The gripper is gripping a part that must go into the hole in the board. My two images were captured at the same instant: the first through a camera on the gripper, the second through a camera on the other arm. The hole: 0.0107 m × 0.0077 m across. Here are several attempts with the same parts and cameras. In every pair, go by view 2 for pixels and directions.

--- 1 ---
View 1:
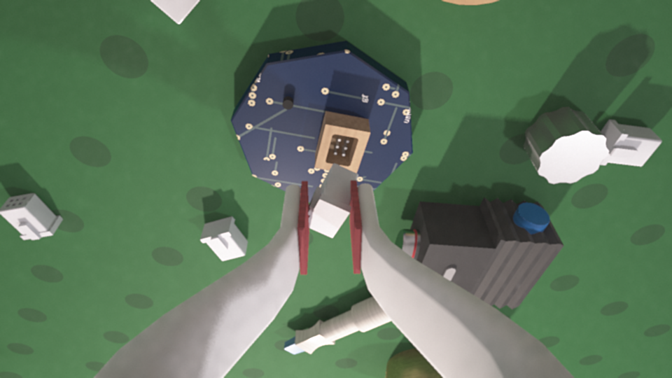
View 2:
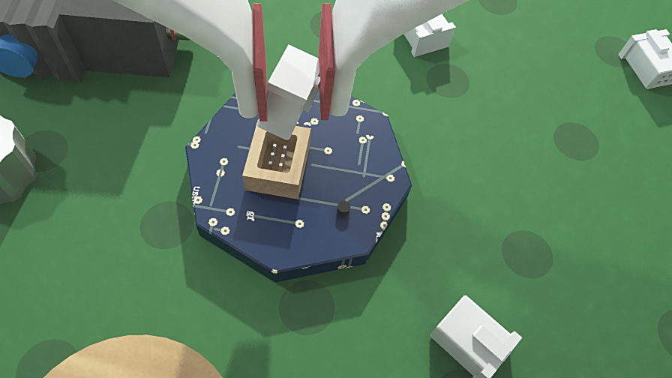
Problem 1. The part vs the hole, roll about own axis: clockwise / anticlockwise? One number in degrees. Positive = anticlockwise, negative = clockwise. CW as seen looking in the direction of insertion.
-9
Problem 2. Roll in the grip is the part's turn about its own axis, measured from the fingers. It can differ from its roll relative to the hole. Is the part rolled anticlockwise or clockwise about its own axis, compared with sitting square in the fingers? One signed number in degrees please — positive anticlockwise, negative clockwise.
-21
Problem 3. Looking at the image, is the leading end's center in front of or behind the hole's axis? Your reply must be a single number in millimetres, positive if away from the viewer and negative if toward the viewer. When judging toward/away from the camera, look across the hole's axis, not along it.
1.1

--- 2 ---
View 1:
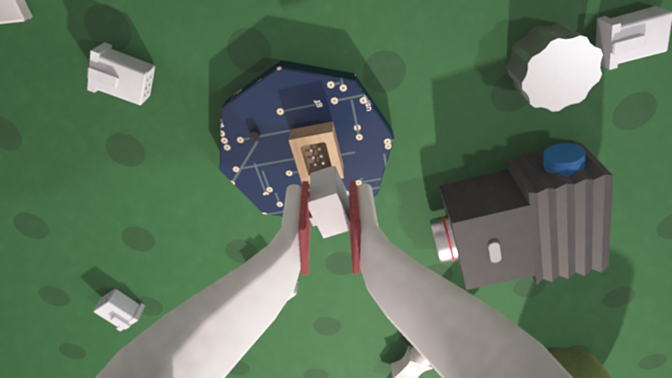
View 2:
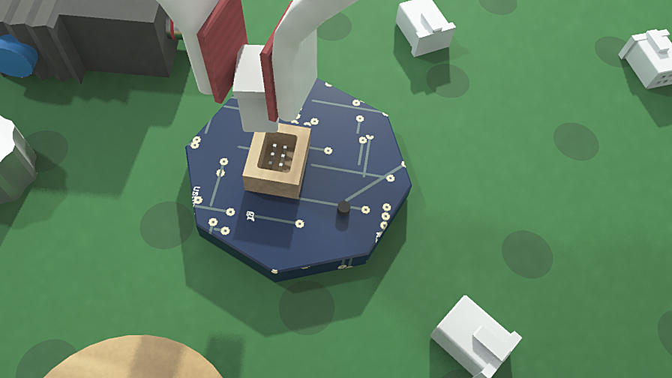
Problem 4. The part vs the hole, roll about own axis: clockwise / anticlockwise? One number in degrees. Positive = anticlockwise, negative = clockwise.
8
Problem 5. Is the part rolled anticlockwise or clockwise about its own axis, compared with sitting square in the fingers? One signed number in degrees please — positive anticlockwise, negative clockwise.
20
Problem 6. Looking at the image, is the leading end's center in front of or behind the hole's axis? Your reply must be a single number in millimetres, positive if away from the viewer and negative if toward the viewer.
2.8

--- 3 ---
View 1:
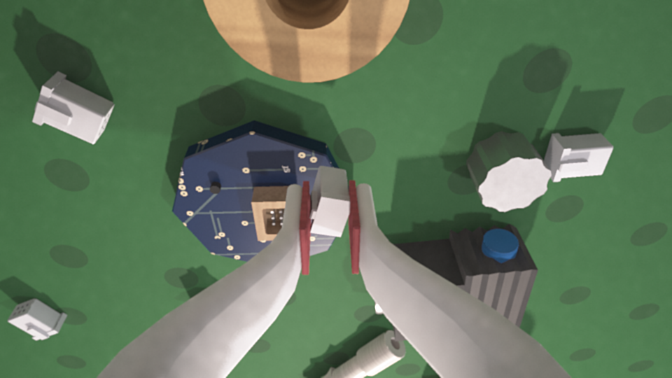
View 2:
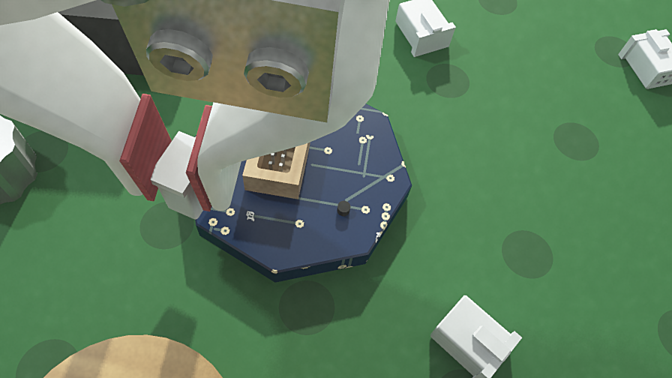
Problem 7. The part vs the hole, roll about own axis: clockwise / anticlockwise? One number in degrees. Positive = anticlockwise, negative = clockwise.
-15
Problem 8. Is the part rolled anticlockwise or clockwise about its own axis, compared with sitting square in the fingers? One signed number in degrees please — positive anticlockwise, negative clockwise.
-15
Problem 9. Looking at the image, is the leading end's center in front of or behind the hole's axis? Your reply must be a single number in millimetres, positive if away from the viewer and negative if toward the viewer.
-8.2

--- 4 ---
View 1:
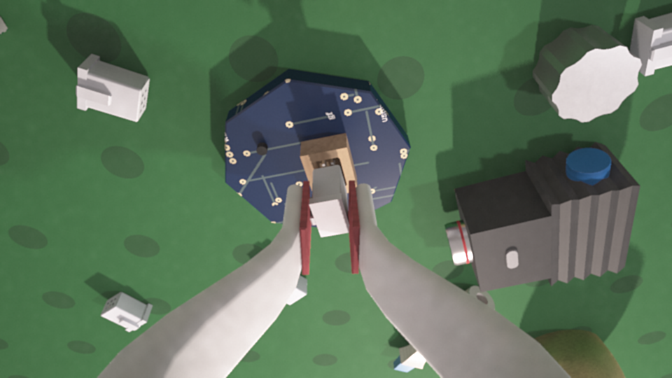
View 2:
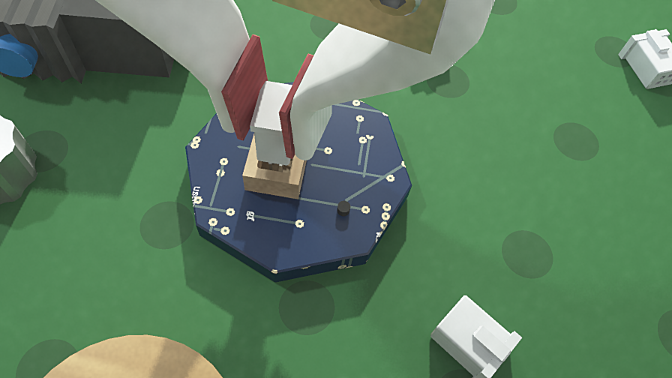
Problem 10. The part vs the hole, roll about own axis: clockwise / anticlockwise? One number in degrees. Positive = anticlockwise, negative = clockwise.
0
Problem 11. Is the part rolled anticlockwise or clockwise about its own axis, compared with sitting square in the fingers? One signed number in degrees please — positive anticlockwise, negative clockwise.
13
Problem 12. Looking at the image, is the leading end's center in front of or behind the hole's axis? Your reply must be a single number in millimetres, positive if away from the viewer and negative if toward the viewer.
0.0

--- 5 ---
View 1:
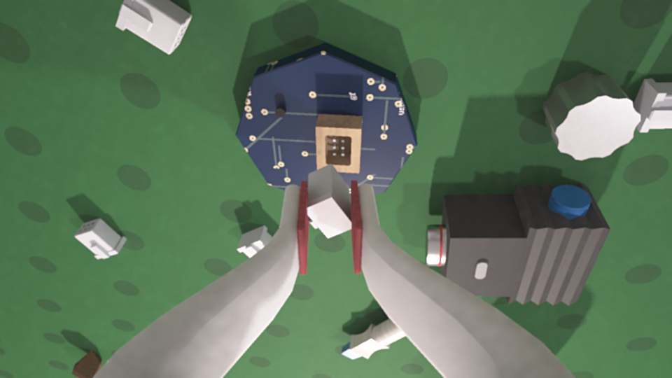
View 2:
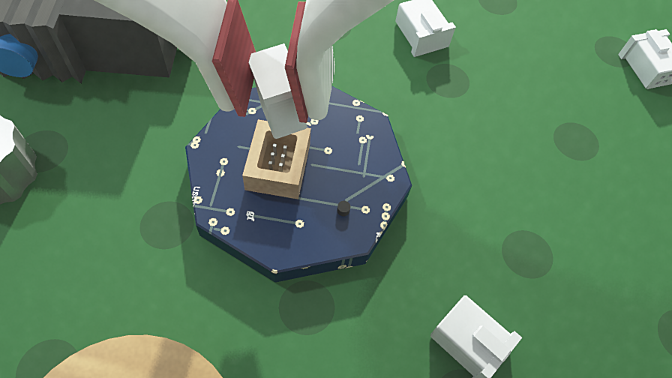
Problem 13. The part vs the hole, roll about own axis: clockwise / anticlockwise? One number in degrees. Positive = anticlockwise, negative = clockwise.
29
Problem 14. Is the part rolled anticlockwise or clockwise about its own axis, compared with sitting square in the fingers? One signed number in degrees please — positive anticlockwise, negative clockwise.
29
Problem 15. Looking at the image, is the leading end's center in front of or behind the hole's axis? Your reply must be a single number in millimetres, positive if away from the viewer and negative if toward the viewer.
1.0
